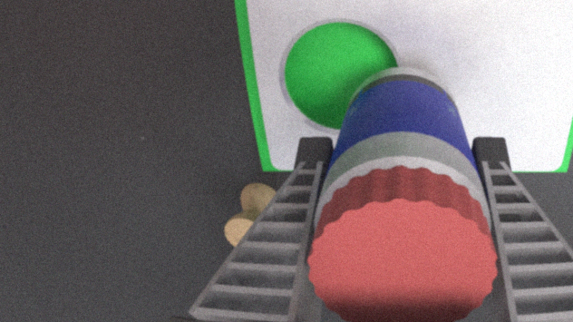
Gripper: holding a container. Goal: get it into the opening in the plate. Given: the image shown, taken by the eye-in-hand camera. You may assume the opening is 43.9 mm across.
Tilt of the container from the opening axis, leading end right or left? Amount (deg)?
Right, 1°

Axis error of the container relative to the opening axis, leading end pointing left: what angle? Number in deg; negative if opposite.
-1

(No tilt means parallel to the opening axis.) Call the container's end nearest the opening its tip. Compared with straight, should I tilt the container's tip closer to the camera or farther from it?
Closer to the camera.

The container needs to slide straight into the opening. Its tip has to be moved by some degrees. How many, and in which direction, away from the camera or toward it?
4 degrees, toward the camera.

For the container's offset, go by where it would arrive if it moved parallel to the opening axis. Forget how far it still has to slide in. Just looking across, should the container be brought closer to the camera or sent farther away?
closer
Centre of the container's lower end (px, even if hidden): [402, 119]
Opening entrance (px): [340, 80]
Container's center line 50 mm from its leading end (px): [402, 193]
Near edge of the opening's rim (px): [348, 23]
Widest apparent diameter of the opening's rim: 117 px
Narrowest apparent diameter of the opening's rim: 107 px
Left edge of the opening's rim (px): [283, 72]
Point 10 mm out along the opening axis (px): [336, 90]
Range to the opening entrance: 15.7 cm
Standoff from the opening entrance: 6 mm
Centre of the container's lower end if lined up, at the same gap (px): [338, 86]
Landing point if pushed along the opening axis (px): [402, 112]
